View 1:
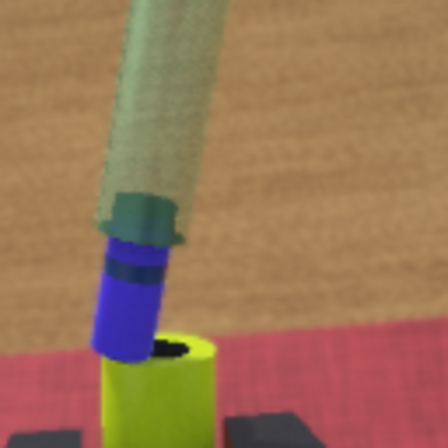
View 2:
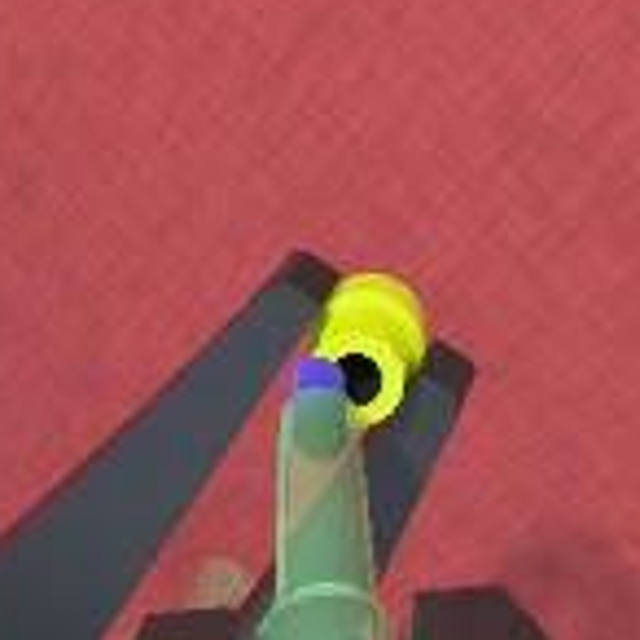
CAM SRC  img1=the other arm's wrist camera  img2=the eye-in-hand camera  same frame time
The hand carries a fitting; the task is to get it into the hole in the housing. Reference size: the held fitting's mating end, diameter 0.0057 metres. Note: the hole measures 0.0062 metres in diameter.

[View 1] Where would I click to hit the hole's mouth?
(158, 349)

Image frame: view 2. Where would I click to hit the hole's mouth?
(355, 380)

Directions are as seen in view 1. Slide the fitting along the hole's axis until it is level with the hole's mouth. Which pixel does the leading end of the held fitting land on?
(121, 357)

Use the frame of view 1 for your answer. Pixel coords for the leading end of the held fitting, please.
(121, 351)

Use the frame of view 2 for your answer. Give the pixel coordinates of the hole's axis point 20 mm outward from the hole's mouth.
(338, 438)

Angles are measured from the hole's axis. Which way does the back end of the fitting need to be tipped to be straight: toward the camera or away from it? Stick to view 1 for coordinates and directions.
The back end needs to be tipped away from the camera.

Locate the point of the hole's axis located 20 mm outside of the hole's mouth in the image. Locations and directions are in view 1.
(156, 134)

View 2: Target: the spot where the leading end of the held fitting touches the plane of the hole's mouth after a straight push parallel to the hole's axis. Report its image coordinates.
(318, 377)

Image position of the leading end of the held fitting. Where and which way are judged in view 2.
(318, 379)

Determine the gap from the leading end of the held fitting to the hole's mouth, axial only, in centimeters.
0.06

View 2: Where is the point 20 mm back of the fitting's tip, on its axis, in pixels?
(321, 462)

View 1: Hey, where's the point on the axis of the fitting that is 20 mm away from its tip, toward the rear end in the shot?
(157, 136)

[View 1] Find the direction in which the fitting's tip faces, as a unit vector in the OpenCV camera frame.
[-0.16, 0.96, 0.21]

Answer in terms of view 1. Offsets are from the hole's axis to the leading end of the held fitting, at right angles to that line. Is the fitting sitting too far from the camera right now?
No

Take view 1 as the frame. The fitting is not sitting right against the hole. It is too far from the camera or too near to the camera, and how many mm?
Too near to the camera, by 2.3 mm.

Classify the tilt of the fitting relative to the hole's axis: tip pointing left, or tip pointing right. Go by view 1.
left

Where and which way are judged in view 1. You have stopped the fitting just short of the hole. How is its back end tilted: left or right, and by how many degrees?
Right, 10°

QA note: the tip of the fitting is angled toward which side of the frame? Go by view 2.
Left
